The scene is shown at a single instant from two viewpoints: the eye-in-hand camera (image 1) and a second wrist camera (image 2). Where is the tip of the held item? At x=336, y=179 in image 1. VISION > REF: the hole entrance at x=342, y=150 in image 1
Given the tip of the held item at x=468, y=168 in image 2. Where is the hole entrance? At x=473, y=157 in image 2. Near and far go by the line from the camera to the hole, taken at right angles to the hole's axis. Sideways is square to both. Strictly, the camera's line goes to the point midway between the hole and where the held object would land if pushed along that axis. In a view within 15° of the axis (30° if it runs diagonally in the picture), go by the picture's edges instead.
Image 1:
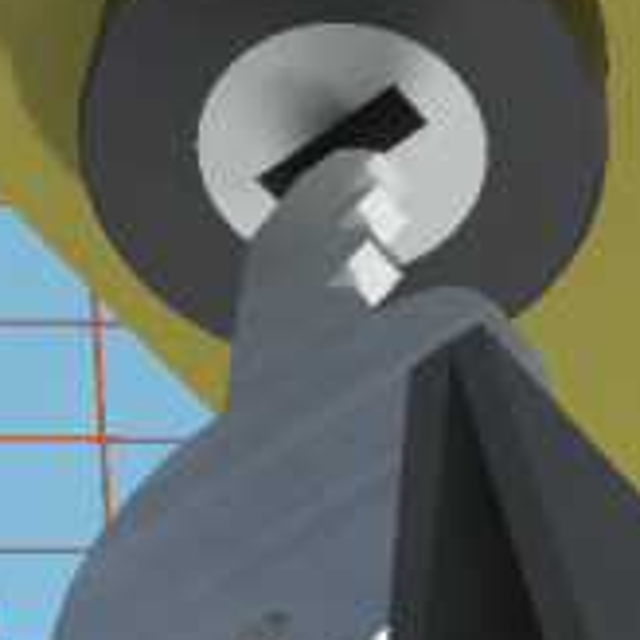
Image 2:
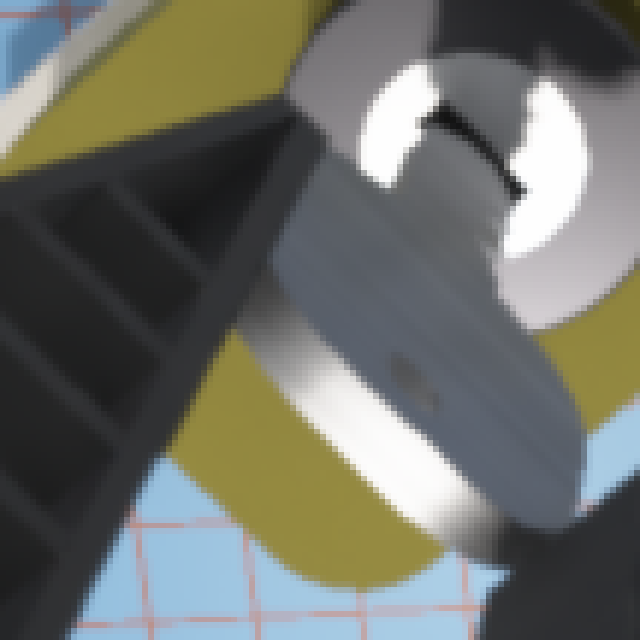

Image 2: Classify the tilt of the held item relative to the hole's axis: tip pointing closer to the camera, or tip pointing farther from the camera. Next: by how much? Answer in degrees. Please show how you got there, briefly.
Tip at x=468, y=168
30 mm back along its center line: x=410, y=341
If it were straight, that would be at x=408, y=337
The difference has a component of 2.2 px farther from the camera
At about 16.47 px/mm, that's 2.2 / 16.47 = 0.1 mm
Its back end leans asin(0.1 / 30) = 0° that way
=> 0 deg
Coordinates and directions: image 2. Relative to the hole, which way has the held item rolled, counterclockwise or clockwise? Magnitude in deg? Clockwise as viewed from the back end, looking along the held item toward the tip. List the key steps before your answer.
Across its tip, its midline runs from x=455, y=155 to x=482, y=182
Matched to the hole, that would run from x=455, y=155 to x=482, y=182
So it's rolled about 0°
=> 0 deg
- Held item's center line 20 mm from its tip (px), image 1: x=309, y=410
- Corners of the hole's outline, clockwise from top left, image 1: x=255, y=177, x=393, y=82, x=429, y=122, x=291, y=216
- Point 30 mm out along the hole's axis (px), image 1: x=297, y=508
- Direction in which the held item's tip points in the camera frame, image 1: [-0.01, -0.45, 0.89]
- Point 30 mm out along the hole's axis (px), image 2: x=415, y=321
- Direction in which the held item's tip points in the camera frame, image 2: [0.00, -0.31, 0.95]
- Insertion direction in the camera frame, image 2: [0.00, -0.30, 0.95]
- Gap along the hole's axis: 2.8 mm
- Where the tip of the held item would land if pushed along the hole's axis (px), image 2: x=473, y=155
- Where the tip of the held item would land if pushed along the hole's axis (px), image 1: x=340, y=150
